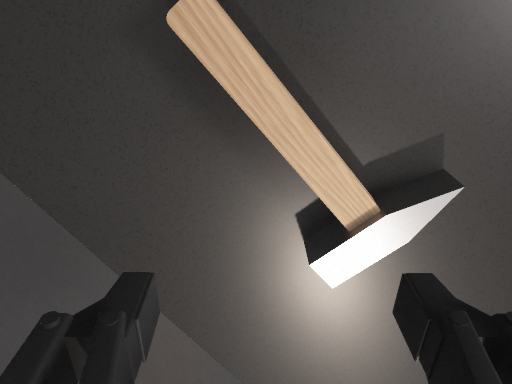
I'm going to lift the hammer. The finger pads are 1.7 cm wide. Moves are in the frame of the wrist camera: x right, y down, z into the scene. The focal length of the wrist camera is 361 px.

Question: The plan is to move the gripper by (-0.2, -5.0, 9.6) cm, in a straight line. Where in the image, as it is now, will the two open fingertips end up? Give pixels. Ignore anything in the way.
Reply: (199, 163) and (330, 164)

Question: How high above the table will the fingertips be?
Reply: 0.3 cm

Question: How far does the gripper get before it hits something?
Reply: About 9.3 cm
